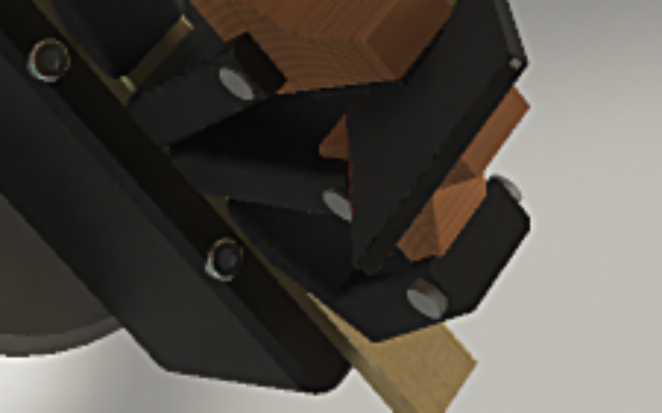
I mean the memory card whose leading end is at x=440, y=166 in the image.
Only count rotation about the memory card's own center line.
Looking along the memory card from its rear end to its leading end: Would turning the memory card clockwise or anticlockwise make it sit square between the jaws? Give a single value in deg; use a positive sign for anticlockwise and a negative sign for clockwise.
18

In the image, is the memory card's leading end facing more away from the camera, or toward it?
Toward

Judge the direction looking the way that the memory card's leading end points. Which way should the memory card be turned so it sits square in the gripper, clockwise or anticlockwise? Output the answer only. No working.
Anticlockwise

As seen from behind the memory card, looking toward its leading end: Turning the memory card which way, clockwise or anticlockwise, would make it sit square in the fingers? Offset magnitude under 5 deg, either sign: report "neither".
Anticlockwise
